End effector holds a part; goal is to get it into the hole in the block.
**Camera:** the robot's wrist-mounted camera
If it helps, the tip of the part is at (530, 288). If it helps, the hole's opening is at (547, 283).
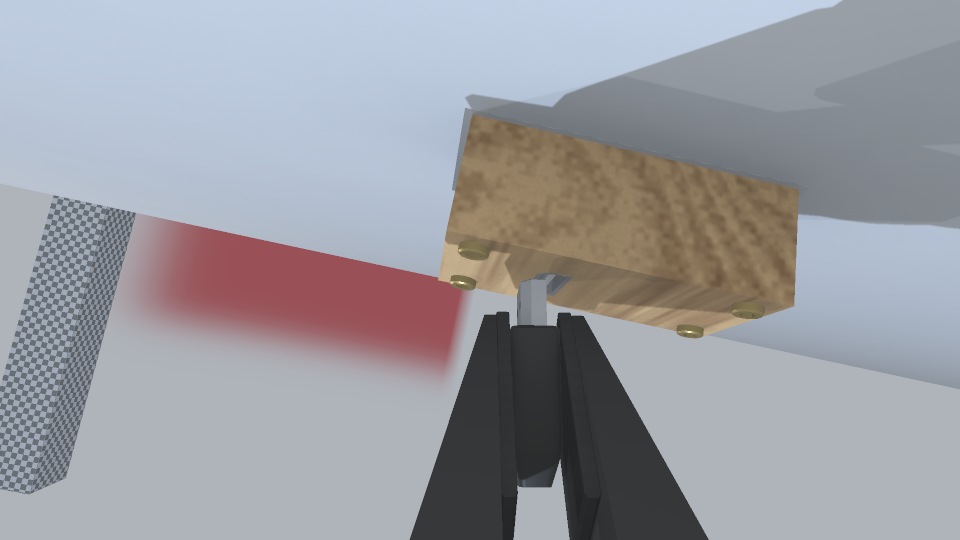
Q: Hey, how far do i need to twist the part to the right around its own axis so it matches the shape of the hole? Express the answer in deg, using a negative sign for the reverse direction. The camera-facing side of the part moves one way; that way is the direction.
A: +6
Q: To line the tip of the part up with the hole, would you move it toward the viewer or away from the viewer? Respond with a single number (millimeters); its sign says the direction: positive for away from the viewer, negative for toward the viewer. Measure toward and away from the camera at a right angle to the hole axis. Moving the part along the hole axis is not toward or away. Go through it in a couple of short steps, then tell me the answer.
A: Leading end at (530, 288), hole at (547, 283)
Gap along the axis ≈ 3.4 mm
Pushed straight in, it lands at (533, 271)
Its miss has a component of 9.4 px toward the viewer
Scale that way ≈ 1.43 px/mm
Offset = 9.4 / 1.43 = 6.6 mm
=> +6.6
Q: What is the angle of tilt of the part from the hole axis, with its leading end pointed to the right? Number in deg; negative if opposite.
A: -10
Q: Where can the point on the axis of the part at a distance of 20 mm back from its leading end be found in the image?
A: (531, 394)
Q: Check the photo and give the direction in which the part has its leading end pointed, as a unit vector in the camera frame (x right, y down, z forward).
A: [0.01, -0.96, 0.28]
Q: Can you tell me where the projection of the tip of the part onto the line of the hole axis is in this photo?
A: (544, 299)
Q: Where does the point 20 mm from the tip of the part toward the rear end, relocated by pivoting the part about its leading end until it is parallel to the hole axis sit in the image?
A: (512, 392)
